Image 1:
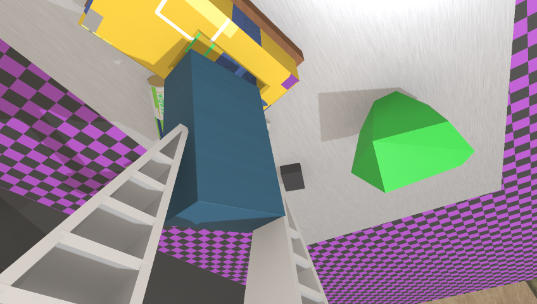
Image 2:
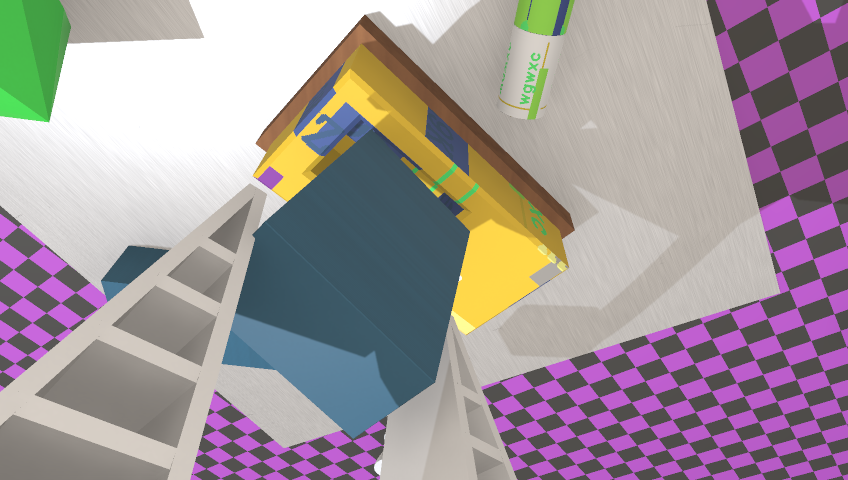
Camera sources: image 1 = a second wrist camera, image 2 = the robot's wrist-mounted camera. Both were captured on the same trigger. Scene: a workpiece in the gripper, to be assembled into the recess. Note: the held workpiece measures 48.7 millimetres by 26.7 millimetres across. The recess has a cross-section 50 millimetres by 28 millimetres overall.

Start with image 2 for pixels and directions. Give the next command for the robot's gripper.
Tilt the workpiece's tail end 9° right and 11° away from the camera, pivoting on its leading end. Move the workpiece 3.3 mm left. Then slide it straight in.
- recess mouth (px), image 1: [220, 78]
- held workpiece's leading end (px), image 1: [214, 83]
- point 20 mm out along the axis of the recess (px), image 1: [218, 97]
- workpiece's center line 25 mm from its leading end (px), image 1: [217, 116]
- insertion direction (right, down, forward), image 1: [-0.05, -0.73, 0.69]
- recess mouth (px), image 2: [388, 193]
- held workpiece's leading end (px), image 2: [395, 205]
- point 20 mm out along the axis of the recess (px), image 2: [382, 225]
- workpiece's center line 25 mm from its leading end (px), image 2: [378, 232]
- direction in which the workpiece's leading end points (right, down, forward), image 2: [0.17, -0.40, 0.90]
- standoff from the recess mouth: 6.8 mm
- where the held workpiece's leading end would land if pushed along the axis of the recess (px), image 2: [397, 194]
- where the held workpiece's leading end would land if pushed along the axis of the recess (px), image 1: [215, 77]
